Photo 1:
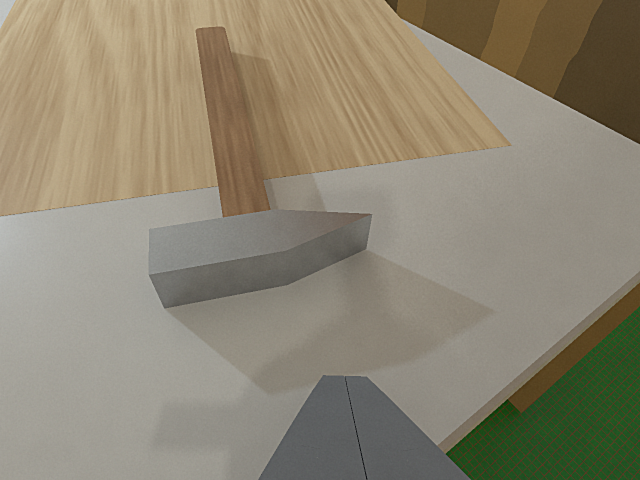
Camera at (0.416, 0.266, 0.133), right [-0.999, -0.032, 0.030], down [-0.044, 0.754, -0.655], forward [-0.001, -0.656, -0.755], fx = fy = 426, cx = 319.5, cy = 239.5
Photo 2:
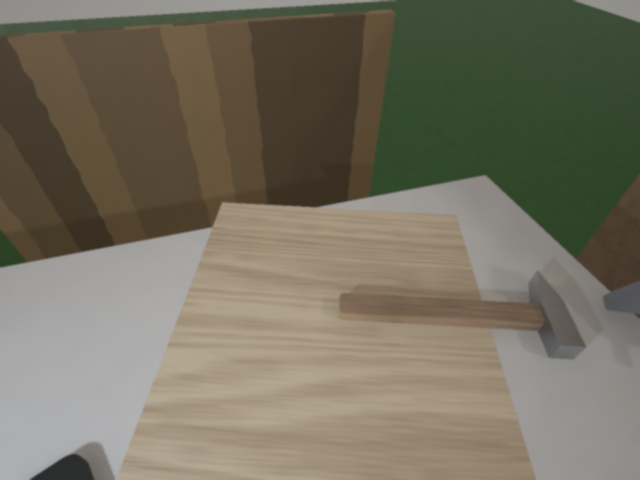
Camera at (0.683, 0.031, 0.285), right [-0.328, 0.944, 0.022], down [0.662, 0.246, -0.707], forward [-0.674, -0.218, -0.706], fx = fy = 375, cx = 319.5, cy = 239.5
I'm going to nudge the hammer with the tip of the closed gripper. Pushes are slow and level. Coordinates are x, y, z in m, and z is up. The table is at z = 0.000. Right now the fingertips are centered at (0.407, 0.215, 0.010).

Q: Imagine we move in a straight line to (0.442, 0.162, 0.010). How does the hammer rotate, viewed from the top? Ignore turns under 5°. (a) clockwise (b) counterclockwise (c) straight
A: c

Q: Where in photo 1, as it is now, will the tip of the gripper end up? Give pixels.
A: (250, 243)

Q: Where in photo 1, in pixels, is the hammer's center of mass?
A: (243, 229)

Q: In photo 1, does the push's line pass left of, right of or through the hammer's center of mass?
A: Through it

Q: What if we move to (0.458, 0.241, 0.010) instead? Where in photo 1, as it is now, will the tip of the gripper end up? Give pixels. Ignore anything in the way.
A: (143, 474)

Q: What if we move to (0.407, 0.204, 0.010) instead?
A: (343, 350)
